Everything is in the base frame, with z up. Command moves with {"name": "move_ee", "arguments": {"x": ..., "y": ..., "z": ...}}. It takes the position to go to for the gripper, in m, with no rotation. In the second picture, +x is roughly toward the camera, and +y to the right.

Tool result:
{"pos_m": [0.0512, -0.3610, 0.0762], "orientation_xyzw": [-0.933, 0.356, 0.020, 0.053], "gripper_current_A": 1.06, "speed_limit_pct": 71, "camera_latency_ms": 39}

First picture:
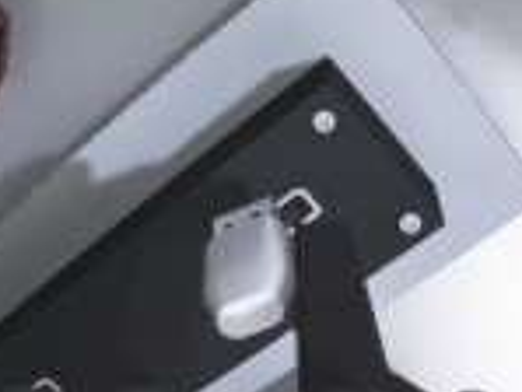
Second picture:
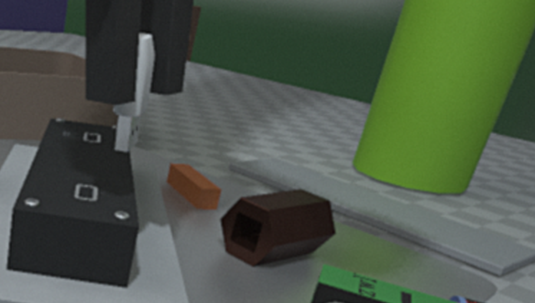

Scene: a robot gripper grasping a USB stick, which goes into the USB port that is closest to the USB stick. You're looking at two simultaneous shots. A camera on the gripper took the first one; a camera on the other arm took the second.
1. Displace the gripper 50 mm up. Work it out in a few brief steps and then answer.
Now at [0.0512, -0.3610, 0.0762]
Move by [0.0000, 0.0000, 0.0500]
x: 0.0512 + 0.0000 = 0.0512
y: -0.3610 + 0.0000 = -0.3610
z: 0.0762 + 0.0500 = 0.1262
Answer: {"name": "move_ee", "arguments": {"x": 0.0512, "y": -0.3610, "z": 0.1262}}
